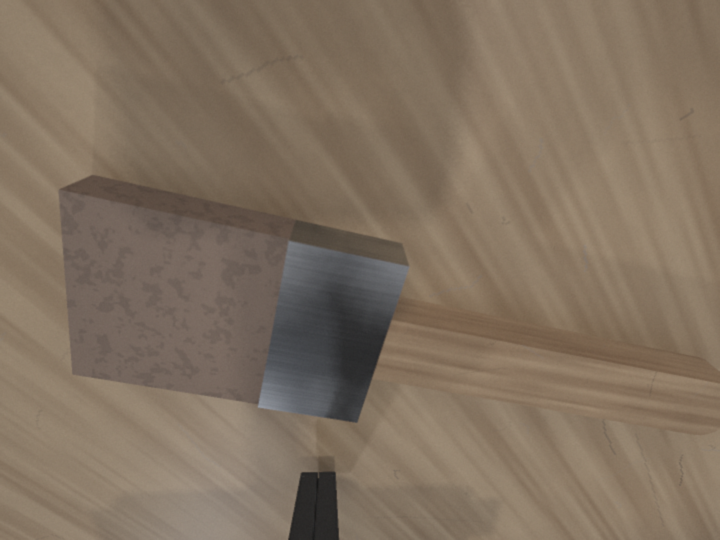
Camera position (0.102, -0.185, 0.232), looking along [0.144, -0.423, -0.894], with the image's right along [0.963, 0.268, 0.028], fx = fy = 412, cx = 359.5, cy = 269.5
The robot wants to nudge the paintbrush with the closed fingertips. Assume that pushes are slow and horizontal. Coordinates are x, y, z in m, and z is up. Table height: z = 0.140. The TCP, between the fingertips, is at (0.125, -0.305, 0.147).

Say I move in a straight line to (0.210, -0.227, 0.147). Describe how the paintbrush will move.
It slides, and turns counterclockwise by about 15° (seen from above).
